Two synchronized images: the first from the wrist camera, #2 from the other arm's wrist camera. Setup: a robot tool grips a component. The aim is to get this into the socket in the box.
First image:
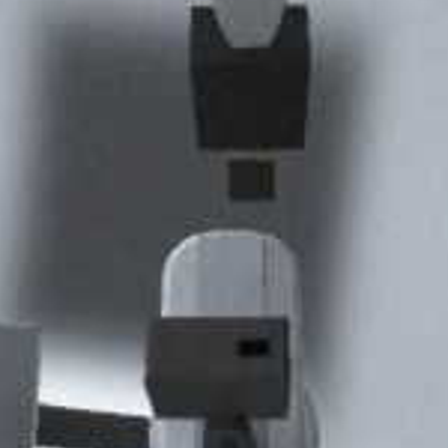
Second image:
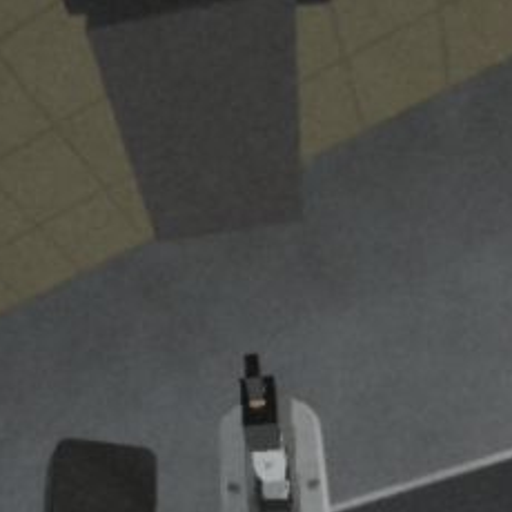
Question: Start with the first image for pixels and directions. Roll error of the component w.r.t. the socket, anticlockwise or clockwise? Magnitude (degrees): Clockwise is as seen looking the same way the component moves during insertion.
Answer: 0°

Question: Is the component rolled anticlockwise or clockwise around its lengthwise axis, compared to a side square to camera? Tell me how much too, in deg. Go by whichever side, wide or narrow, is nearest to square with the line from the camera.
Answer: 0°

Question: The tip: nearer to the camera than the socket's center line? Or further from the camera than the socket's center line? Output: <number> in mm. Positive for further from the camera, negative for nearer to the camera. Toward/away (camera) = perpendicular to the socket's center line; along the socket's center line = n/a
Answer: -3

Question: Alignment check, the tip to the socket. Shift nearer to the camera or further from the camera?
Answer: Further

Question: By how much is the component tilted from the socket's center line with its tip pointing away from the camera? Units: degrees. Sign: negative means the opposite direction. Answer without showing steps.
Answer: 0
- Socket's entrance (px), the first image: (253, 348)
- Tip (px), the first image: (251, 193)
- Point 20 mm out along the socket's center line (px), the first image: (253, 308)
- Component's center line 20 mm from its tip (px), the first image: (250, 103)
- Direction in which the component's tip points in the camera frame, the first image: [0.04, 0.51, 0.86]
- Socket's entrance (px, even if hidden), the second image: (221, 99)
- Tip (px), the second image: (251, 365)
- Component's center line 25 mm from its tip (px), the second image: (261, 416)
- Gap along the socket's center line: 64 mm
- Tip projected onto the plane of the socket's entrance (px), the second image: (201, 103)
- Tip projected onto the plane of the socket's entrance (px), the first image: (253, 359)
